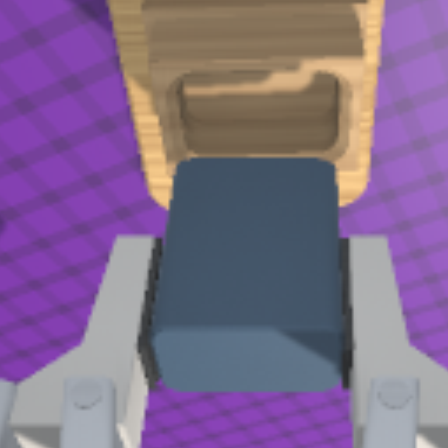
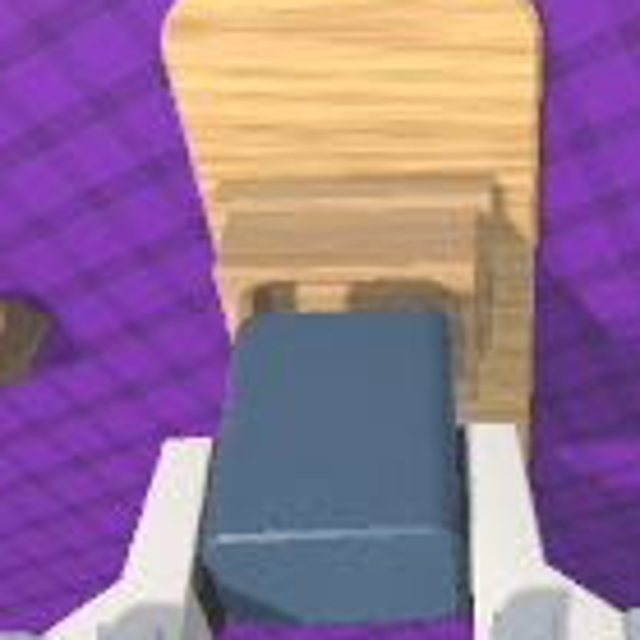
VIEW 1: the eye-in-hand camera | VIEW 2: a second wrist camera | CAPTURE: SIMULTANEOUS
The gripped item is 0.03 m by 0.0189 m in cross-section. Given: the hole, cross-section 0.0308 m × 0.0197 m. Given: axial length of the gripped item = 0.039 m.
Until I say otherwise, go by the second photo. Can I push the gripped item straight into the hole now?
No. Swing the gripped item's tail end 3° left, pivoting on its leading end. Shift the gripped item 8 mm away from the camera. Then slide it straight in.
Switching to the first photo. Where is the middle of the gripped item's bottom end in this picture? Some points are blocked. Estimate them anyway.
[257, 193]
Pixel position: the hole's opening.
[260, 122]
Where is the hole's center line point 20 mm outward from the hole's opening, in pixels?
[262, 193]
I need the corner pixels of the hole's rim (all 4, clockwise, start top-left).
[173, 82], [342, 76], [338, 158], [186, 163]
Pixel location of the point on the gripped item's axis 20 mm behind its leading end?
[253, 272]
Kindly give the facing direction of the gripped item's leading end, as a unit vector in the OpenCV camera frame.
[0.00, -0.78, 0.62]
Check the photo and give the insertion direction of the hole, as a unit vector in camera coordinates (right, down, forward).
[-0.05, -0.78, 0.63]
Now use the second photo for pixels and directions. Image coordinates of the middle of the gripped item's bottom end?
[348, 358]
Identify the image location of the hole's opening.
[353, 340]
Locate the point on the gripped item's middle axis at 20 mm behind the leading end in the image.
[342, 462]
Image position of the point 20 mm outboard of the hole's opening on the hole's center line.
[341, 434]
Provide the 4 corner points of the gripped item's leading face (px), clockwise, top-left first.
[236, 316], [445, 304], [450, 396], [260, 406]
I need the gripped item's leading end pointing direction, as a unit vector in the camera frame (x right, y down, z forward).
[0.00, -0.78, 0.62]
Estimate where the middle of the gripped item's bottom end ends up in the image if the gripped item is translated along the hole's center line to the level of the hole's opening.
[355, 303]
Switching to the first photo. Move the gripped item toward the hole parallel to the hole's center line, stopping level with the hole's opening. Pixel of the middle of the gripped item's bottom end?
[256, 152]
